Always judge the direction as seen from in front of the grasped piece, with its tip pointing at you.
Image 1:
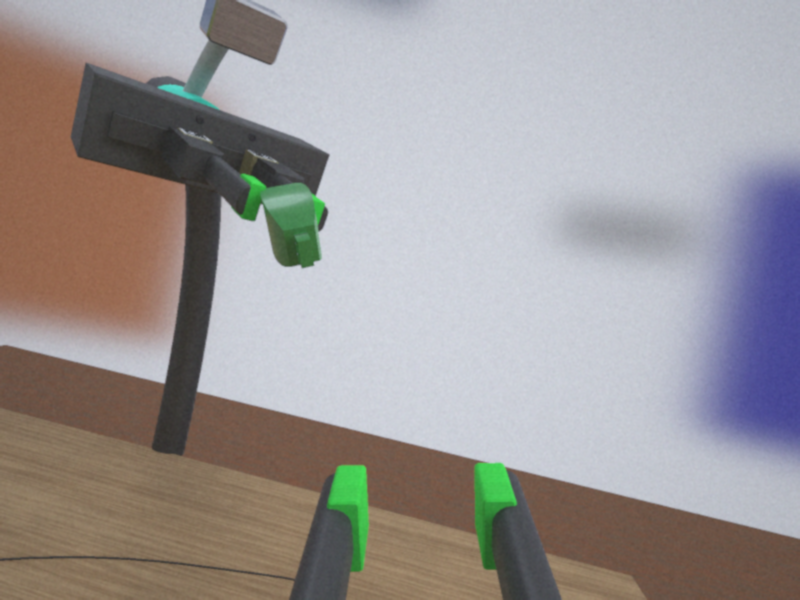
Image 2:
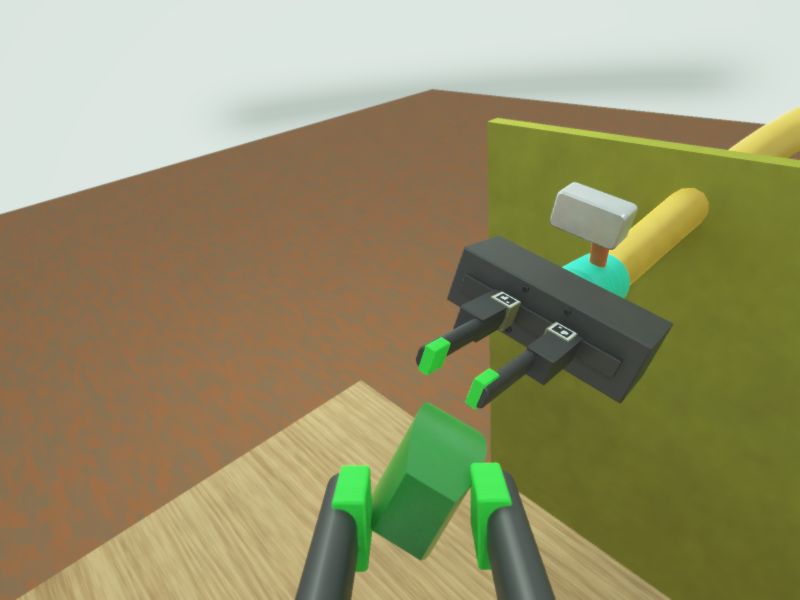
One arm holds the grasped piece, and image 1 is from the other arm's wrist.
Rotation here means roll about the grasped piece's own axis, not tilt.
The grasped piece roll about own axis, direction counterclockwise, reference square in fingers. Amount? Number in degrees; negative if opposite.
30
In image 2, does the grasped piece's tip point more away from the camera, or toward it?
Away
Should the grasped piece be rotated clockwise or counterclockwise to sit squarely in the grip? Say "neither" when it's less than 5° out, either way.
Clockwise
